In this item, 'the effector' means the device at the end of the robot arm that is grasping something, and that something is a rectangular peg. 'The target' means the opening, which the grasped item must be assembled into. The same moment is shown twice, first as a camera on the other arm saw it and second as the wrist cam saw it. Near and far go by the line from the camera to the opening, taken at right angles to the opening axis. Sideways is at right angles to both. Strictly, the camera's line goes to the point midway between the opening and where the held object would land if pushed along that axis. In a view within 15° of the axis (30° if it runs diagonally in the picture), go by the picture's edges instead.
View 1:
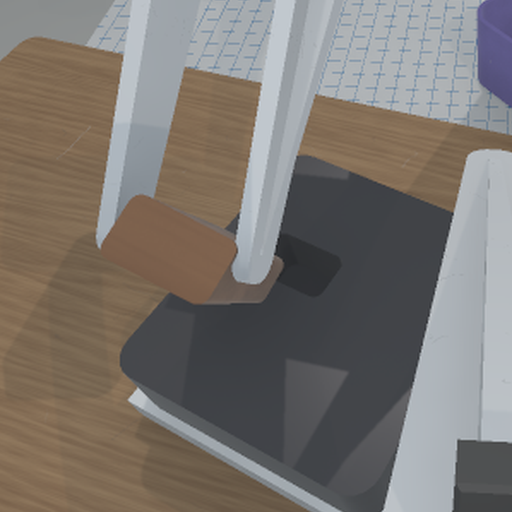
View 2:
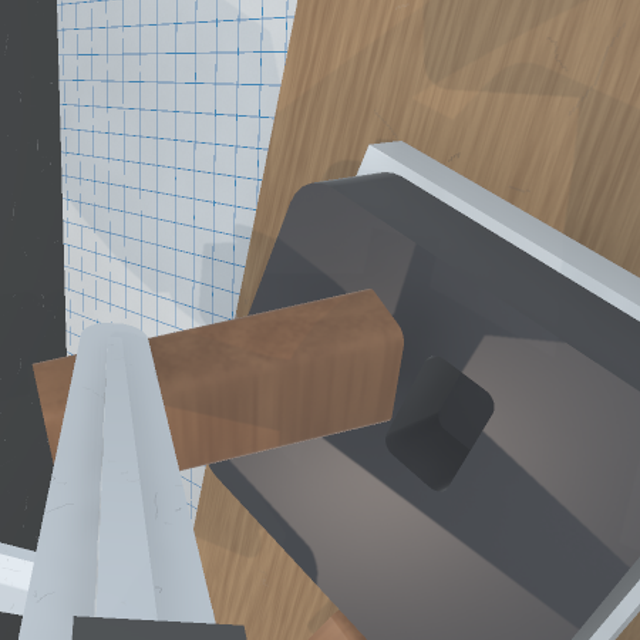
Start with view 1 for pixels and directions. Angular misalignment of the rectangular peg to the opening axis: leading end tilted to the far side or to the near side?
Far side
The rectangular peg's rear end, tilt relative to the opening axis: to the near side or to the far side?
Near side
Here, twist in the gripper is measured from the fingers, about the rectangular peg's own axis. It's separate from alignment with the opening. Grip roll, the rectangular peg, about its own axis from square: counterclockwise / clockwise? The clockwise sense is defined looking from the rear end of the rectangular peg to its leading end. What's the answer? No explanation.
Clockwise
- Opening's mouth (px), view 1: (298, 264)
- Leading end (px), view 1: (237, 264)
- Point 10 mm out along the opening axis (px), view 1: (292, 250)
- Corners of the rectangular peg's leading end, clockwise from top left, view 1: (214, 223), (286, 261), (261, 306), (186, 267)
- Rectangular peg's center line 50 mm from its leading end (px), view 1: (200, 256)
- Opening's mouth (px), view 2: (436, 424)
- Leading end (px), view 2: (379, 355)
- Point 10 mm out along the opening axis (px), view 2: (411, 435)
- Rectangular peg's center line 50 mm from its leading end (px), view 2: (173, 403)
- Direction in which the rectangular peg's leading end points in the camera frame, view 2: [0.97, -0.21, 0.11]
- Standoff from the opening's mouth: 12 mm
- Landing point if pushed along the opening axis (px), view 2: (410, 344)
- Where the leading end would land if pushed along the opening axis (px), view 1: (246, 281)
